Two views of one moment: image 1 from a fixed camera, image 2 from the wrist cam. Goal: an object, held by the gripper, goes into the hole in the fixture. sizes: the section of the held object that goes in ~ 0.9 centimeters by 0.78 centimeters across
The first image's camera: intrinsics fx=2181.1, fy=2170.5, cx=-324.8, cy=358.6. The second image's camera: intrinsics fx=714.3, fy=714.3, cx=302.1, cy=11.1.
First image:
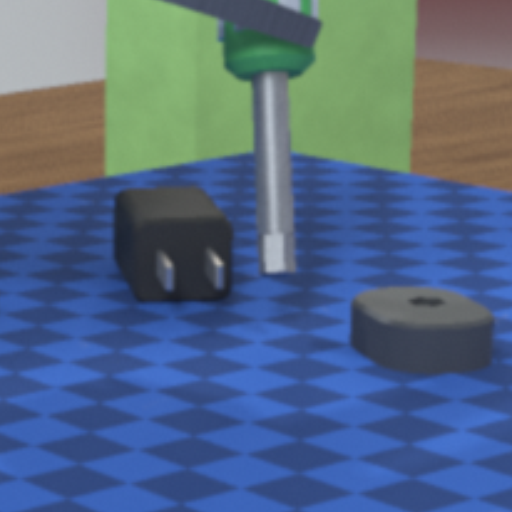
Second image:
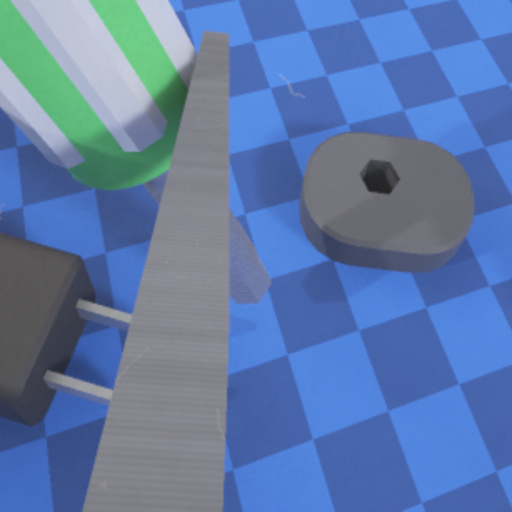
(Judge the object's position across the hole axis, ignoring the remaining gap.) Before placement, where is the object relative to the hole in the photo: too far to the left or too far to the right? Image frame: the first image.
It's too far to the left.
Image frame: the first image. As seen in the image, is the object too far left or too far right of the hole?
Too far left
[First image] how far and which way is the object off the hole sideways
35.4 mm left
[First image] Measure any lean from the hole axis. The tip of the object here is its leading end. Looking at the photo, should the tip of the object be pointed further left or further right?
It should be pointed further left.
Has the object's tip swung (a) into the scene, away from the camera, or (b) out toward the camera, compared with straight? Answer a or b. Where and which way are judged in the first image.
b
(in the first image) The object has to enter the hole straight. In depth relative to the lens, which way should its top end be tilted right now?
Toward the lens
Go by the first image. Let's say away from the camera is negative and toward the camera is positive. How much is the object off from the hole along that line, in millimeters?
-12.8 mm
